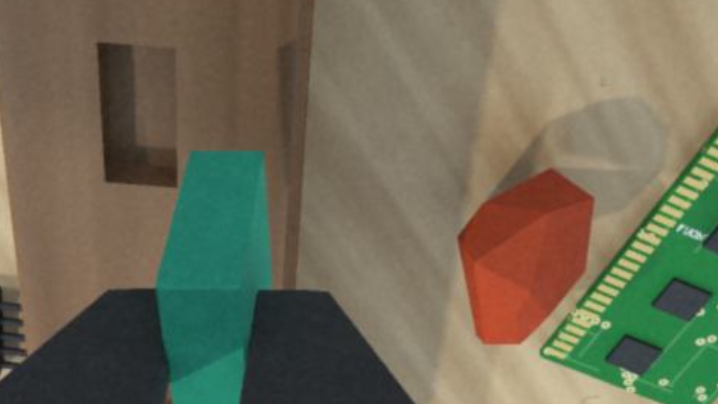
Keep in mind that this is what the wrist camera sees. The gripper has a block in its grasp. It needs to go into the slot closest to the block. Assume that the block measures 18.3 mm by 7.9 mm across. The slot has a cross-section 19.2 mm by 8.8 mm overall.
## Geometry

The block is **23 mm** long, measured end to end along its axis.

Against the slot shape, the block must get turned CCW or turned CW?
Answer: CW
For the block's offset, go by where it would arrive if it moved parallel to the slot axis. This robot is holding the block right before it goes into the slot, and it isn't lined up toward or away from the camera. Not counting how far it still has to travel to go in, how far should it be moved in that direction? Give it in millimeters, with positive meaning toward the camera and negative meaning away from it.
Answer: +3 mm
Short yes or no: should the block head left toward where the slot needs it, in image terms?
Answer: Yes
